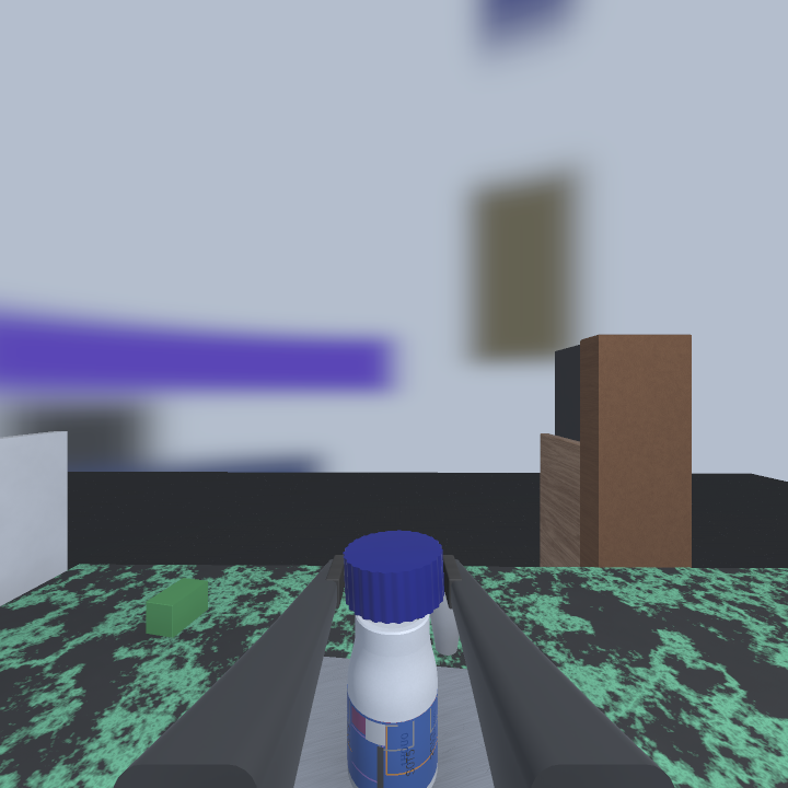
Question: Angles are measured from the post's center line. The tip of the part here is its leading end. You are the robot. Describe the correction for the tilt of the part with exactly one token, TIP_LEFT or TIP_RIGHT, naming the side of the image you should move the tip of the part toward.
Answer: TIP_LEFT

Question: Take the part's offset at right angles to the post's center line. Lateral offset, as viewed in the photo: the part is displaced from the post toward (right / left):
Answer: Right

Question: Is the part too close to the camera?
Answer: Yes.
